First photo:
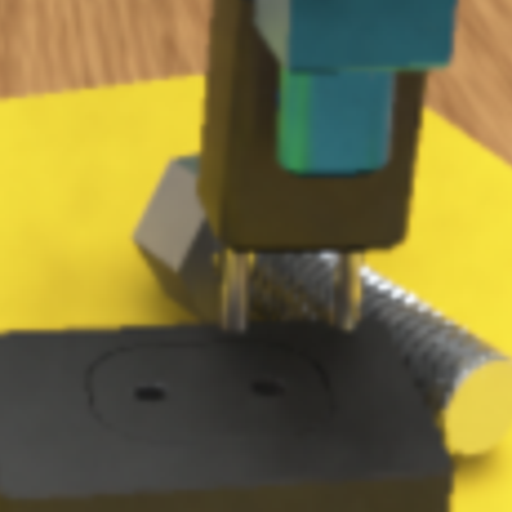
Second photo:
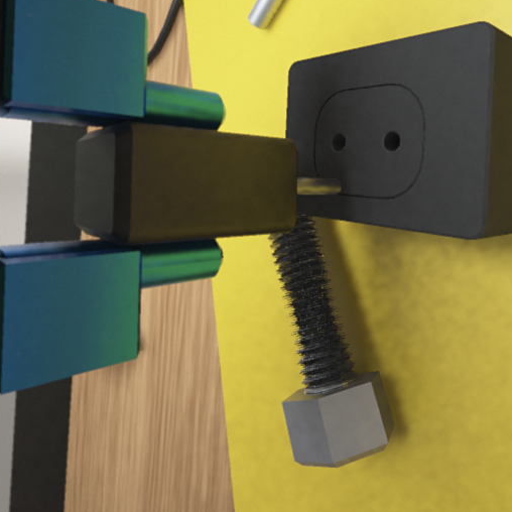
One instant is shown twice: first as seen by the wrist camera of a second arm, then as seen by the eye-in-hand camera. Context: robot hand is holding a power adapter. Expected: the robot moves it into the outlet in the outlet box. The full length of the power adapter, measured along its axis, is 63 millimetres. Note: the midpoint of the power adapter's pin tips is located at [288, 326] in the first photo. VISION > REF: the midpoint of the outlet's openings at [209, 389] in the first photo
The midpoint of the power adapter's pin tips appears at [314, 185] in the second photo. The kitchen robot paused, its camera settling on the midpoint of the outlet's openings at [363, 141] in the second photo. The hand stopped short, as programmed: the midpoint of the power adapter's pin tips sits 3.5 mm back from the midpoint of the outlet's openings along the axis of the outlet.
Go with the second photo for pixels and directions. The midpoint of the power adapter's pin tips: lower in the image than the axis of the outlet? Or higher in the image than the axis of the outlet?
lower

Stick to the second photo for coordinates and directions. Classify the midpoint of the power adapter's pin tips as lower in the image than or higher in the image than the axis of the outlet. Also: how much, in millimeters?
lower, 13.8 mm

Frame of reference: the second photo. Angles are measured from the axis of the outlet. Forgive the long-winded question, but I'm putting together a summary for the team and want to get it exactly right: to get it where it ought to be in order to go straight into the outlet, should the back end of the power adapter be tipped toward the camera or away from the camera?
Toward

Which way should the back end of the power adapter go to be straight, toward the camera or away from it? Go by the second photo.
Toward the camera, by 2°.

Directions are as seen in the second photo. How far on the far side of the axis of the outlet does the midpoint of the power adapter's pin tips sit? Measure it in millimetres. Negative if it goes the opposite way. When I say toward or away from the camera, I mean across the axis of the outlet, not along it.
+14.8

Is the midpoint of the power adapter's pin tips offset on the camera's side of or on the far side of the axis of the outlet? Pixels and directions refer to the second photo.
far side

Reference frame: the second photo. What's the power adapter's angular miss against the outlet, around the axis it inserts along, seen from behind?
3 degrees counterclockwise

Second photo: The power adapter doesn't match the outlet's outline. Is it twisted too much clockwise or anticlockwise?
anticlockwise

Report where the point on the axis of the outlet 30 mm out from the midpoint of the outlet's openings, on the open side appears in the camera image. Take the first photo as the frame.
[216, 219]

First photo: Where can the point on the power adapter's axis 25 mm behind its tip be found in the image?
[302, 189]

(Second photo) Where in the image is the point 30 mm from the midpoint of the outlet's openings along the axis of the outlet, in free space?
[283, 131]

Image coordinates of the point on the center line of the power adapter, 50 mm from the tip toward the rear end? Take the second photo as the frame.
[153, 183]

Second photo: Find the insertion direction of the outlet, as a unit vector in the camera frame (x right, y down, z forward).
[0.73, 0.03, 0.69]

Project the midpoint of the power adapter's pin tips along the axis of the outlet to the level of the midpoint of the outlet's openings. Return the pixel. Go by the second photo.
[322, 186]

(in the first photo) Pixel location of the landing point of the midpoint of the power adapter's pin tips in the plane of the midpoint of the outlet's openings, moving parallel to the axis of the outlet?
[287, 345]

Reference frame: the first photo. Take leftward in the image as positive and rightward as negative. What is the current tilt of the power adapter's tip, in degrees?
2°

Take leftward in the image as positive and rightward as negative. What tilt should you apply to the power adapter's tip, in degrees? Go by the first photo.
-2°

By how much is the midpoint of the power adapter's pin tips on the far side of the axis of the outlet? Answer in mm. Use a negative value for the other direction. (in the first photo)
+16.1
